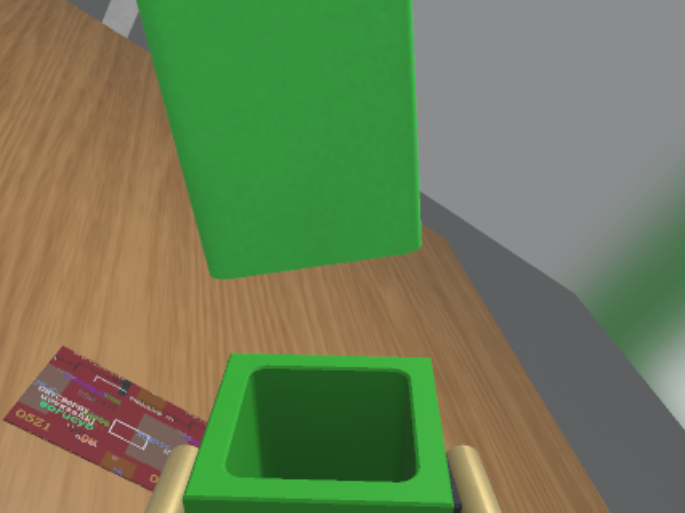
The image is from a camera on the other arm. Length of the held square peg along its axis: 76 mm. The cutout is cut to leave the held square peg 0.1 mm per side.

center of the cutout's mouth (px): (324, 416)
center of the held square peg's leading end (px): (311, 225)
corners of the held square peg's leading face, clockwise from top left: (223, 205), (393, 181), (425, 251), (207, 282)
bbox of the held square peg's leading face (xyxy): [207, 181, 425, 282]
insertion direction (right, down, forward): [-0.01, 0.81, 0.59]
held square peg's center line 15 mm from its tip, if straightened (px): (309, 113)
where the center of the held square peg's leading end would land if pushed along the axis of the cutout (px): (315, 385)
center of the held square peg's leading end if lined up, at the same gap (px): (322, 248)
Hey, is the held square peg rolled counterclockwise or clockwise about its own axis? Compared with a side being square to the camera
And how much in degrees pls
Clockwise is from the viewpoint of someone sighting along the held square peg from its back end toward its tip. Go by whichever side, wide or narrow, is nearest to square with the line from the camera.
clockwise, 1°
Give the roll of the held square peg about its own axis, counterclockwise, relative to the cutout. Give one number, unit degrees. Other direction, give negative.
6
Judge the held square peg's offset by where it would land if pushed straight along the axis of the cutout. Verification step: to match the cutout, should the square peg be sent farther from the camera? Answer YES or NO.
NO
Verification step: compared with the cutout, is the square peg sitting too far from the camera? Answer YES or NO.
YES
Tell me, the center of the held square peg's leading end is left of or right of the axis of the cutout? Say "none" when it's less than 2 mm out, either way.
none
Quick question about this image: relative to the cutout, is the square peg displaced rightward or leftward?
It's displaced leftward.
